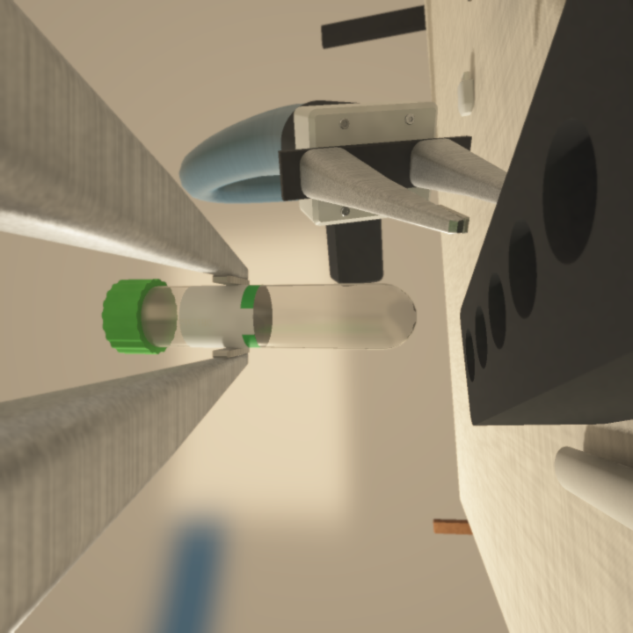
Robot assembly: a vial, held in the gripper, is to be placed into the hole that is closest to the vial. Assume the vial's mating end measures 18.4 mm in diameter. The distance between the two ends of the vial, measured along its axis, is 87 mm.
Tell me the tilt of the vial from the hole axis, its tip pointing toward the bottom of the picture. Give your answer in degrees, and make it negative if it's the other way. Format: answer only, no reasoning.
3.6
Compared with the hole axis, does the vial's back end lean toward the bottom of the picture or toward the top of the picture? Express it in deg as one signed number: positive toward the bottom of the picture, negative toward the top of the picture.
-3.6
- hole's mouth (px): (496, 310)
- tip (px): (416, 316)
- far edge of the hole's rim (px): (488, 311)
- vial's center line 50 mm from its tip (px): (241, 316)
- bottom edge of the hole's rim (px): (499, 349)
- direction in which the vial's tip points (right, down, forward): [0.98, 0.00, -0.19]
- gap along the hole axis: 20.2 mm
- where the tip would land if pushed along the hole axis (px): (495, 311)
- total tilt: 3.6°
